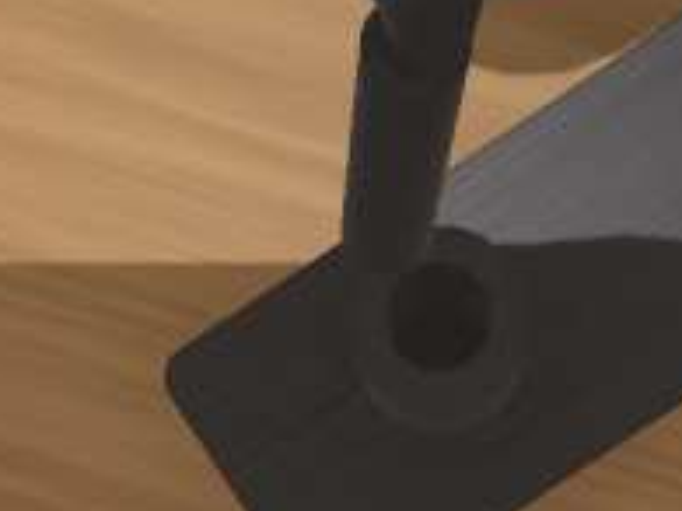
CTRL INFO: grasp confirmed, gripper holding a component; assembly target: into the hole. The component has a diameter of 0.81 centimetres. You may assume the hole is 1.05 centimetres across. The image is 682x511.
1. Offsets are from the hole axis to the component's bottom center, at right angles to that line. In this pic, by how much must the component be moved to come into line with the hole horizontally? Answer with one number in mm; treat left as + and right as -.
-4.6 mm
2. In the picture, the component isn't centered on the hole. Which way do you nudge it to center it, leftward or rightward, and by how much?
Rightward, 4.6 mm
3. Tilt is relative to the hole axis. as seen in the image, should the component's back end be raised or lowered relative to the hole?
it should be lowered.
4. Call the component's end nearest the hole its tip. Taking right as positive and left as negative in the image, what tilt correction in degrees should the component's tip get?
7°
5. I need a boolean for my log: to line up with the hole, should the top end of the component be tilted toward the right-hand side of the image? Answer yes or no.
no
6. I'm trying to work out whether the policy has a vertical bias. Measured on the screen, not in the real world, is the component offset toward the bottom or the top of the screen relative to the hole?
Top
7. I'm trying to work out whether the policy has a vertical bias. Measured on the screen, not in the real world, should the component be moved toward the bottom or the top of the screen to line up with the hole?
Bottom
